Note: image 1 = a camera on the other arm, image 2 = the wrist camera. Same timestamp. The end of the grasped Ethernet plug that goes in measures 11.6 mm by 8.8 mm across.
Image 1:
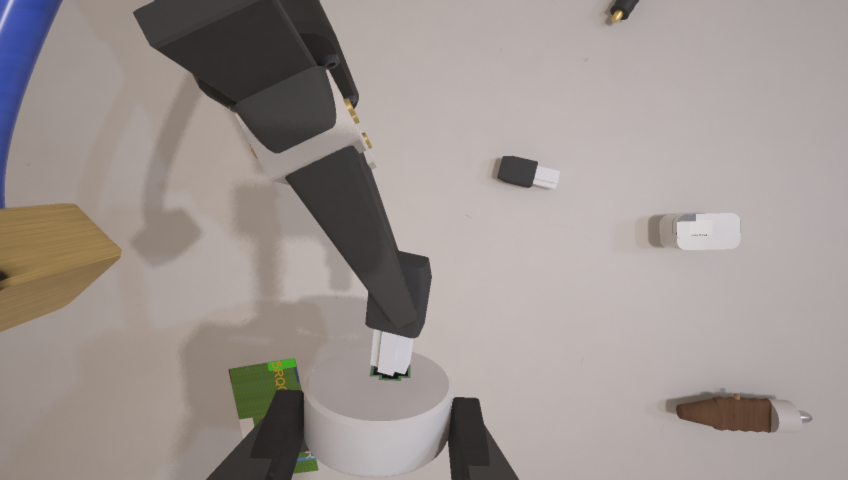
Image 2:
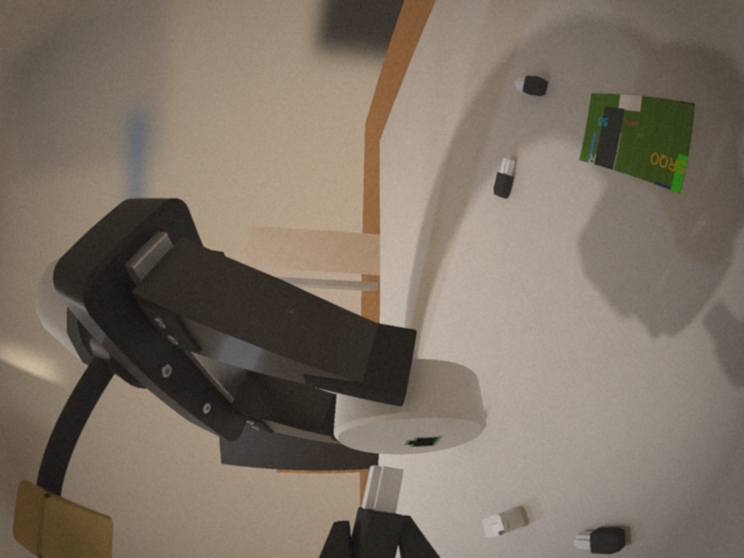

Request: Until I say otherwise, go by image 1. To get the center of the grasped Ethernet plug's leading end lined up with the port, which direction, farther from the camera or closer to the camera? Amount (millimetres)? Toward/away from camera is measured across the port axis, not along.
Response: farther, 12.7 mm
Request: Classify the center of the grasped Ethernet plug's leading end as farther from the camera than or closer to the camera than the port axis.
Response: closer
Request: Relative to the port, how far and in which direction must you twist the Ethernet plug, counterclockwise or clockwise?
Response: Twist it 15° counterclockwise.
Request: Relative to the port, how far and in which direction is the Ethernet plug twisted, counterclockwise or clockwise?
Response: It's twisted 15° clockwise.
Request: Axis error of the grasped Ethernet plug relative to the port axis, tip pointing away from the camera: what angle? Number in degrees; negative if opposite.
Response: 10
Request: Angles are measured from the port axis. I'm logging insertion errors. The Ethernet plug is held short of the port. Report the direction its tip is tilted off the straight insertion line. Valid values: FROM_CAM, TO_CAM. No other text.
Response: FROM_CAM
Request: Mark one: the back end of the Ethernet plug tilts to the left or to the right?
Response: right
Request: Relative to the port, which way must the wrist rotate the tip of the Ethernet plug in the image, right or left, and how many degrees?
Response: Right, 3 degrees
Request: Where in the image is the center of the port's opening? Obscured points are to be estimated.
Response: (390, 370)
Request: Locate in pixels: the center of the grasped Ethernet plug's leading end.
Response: (390, 363)
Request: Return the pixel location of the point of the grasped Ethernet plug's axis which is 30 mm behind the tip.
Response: (400, 281)
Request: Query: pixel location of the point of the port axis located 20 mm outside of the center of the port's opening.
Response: (393, 318)
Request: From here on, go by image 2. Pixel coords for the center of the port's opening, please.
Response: (425, 442)
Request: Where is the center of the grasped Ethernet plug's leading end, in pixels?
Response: (388, 468)
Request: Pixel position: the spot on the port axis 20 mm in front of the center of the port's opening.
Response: (428, 497)
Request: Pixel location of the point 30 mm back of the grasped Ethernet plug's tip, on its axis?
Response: (370, 552)
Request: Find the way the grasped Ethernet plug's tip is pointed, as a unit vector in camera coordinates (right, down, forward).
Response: [0.19, -0.72, 0.67]
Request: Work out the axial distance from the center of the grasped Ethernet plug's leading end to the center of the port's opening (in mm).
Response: 9.2 mm
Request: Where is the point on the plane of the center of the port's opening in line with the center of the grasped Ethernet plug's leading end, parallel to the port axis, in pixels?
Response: (388, 443)
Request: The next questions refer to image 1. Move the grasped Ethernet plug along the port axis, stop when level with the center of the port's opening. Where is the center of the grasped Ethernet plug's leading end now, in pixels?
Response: (388, 389)
